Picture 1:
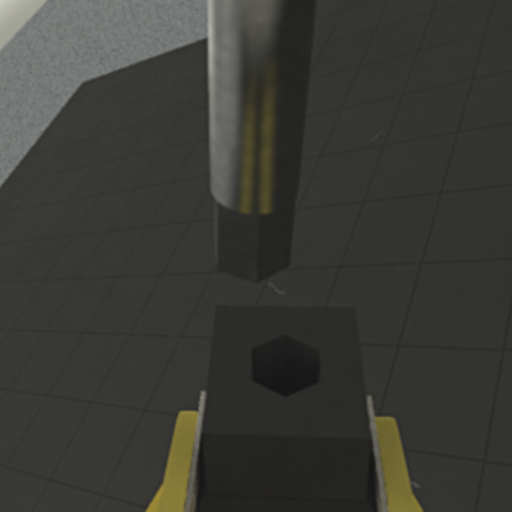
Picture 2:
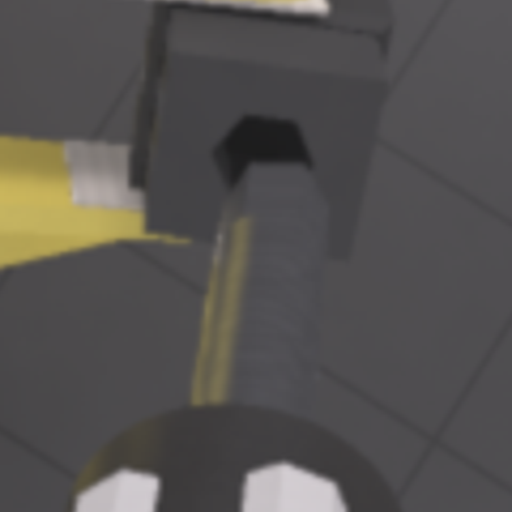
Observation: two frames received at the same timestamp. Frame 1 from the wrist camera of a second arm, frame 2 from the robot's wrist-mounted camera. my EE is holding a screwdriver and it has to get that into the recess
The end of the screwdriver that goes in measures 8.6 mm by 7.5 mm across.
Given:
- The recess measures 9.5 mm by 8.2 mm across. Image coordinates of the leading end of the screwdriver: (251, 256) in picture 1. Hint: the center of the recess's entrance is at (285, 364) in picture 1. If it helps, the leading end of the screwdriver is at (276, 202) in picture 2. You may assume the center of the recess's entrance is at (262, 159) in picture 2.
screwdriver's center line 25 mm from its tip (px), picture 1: (260, 45)
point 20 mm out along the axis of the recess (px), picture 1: (284, 231)
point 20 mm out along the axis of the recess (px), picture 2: (272, 258)
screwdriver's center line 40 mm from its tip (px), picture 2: (242, 487)
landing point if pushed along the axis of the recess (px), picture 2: (268, 123)
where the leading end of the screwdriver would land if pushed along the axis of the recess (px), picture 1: (255, 364)
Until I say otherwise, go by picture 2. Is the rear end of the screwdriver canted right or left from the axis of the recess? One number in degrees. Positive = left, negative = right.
6
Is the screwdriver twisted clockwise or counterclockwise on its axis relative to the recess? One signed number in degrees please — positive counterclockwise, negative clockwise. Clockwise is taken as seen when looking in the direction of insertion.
9
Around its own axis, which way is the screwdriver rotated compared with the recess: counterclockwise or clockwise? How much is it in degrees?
counterclockwise, 9 deg
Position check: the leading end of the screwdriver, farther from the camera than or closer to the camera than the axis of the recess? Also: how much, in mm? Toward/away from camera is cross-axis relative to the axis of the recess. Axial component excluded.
closer, 3.5 mm
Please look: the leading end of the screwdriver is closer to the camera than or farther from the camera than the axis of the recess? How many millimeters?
closer, 3.5 mm
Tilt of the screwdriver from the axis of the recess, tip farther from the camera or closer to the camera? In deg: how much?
closer, 2 deg
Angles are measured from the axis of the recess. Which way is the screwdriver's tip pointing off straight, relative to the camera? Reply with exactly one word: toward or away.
toward
